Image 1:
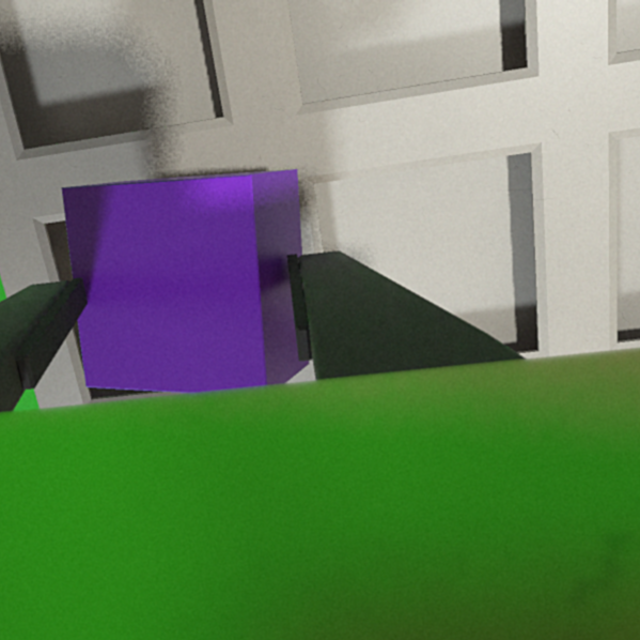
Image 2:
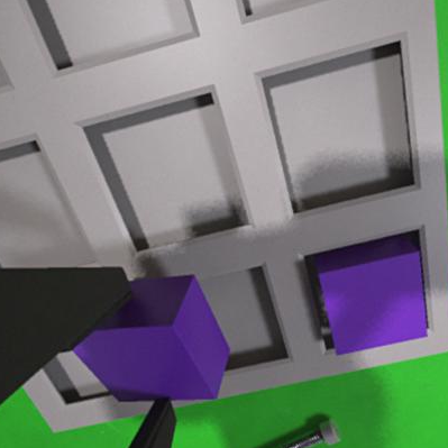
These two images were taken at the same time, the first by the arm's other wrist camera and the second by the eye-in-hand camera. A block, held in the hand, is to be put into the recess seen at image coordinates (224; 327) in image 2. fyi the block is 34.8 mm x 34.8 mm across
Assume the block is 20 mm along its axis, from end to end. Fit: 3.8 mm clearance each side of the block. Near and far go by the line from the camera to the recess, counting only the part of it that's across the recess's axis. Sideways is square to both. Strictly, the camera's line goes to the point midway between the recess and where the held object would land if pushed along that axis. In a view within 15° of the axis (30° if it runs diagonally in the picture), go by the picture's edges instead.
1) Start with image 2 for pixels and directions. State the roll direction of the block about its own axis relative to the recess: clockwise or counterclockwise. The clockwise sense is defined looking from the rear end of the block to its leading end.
clockwise
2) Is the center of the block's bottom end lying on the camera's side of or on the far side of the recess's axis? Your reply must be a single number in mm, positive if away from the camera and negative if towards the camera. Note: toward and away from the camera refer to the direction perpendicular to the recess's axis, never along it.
-7
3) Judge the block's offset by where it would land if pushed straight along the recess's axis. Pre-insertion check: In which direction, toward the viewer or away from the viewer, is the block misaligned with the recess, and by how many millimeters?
Toward the viewer, 7 mm
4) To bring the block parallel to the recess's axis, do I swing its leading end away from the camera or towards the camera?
away
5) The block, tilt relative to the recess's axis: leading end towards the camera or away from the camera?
towards
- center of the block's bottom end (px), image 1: [215, 270]
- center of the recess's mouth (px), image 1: [158, 305]
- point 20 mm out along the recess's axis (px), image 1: [136, 341]
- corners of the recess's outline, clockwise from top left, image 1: [42, 224], [237, 196], [269, 382], [89, 401]
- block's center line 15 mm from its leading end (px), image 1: [177, 284]
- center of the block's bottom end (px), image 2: [165, 318]
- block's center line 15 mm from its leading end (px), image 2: [148, 354]
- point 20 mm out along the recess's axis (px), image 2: [216, 356]
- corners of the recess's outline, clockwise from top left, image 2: [152, 291], [261, 266], [289, 359], [191, 380]
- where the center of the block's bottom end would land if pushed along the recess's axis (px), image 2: [179, 294]
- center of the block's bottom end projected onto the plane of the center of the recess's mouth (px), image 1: [229, 242]
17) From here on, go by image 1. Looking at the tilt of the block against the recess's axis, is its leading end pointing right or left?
right
